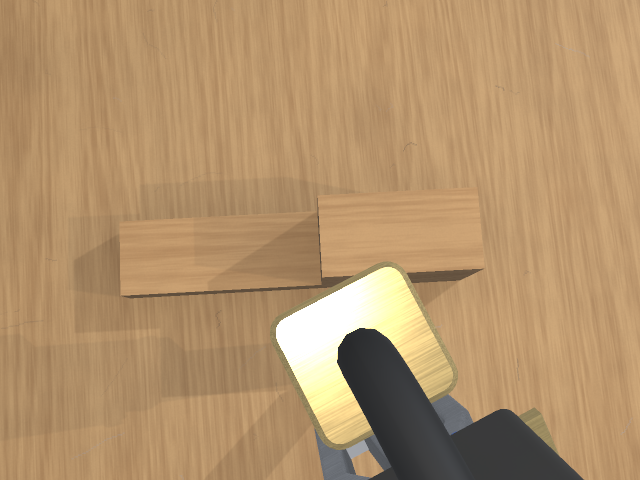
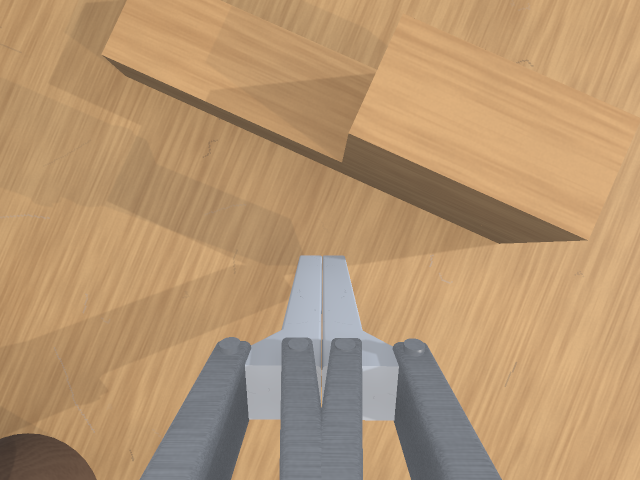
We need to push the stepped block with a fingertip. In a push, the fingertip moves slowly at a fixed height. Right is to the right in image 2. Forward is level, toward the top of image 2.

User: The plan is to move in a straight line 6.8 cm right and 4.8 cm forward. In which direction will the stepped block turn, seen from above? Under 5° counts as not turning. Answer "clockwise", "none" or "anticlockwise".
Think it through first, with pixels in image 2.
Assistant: The push goes from (322, 274) to (508, 142).
In image 2, it goes mostly right.
The center of mass is at (387, 124). Projected to the push's height, it's at (383, 131).
The push's line passes below the center of mass.
Pushing right, below the center of mass, turns it counterclockwise.
Answer: anticlockwise

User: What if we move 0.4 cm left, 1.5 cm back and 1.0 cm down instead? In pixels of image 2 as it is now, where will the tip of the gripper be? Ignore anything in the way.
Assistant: (312, 311)

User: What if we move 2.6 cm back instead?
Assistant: (322, 347)
